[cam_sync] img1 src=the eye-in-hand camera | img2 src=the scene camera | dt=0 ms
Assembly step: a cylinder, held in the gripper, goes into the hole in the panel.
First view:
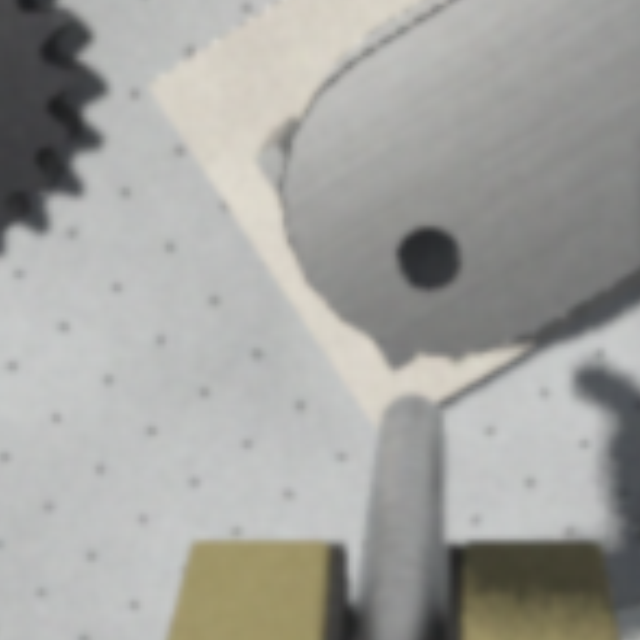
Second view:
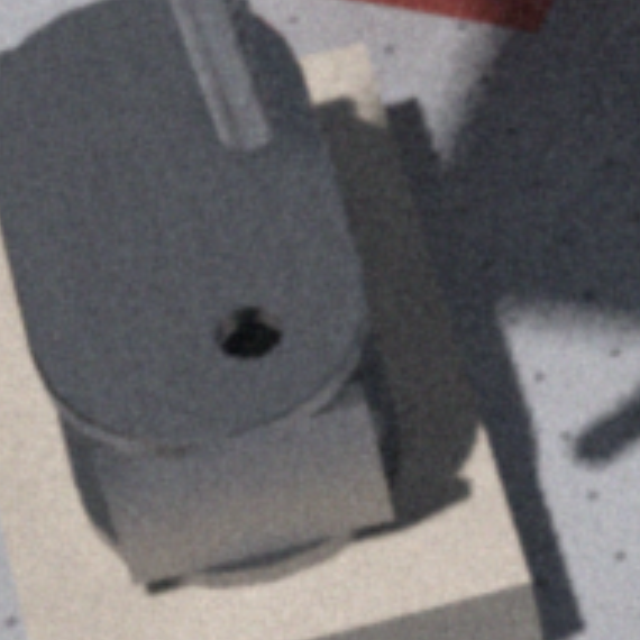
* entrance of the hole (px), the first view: (428, 258)
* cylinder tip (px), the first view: (412, 425)
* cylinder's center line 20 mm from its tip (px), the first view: (407, 496)
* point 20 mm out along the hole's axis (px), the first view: (425, 309)
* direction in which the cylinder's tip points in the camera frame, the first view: [-0.01, -0.18, 0.98]
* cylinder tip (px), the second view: (248, 128)
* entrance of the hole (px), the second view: (249, 332)
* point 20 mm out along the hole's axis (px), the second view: (215, 207)
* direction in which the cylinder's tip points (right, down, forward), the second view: [0.07, 0.58, 0.81]
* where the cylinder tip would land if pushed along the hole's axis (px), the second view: (305, 350)
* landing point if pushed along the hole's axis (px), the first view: (421, 316)
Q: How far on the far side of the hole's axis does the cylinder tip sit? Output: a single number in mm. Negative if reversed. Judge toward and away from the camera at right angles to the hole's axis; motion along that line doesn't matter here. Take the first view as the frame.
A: 7
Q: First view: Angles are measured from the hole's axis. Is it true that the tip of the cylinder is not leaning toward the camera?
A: Yes
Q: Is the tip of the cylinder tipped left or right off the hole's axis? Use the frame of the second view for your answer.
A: right
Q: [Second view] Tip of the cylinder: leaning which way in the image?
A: Right
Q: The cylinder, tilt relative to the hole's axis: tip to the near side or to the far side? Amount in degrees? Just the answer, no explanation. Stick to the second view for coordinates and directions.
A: near side, 2.7 degrees
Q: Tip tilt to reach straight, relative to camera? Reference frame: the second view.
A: 2.7° away from the camera.
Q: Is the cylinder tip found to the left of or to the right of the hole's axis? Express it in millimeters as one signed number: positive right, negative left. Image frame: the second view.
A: 5
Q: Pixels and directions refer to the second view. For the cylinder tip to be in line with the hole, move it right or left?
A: left
